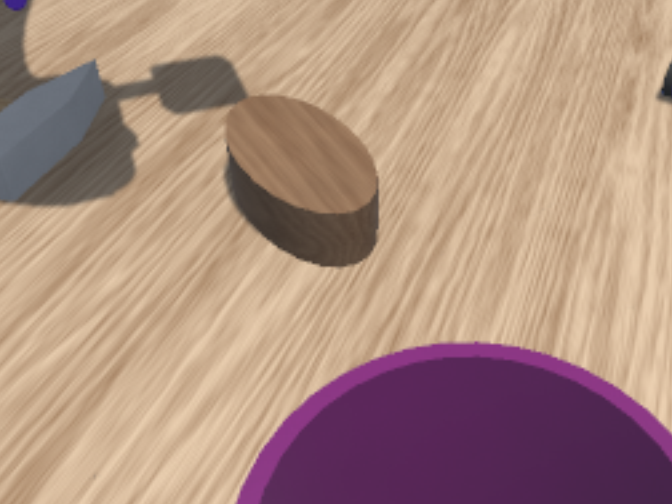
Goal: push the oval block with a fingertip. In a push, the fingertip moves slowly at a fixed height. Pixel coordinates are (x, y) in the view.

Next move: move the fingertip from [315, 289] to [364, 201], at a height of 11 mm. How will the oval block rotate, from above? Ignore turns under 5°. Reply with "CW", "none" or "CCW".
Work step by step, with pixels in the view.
In the view, it goes mostly up.
The center of mass is at [300, 174]. Projected to the push's height, it's at [300, 179].
The push's line passes right of the center of mass.
Pushing up, right of the center of mass, turns it counterclockwise.
Answer: CCW
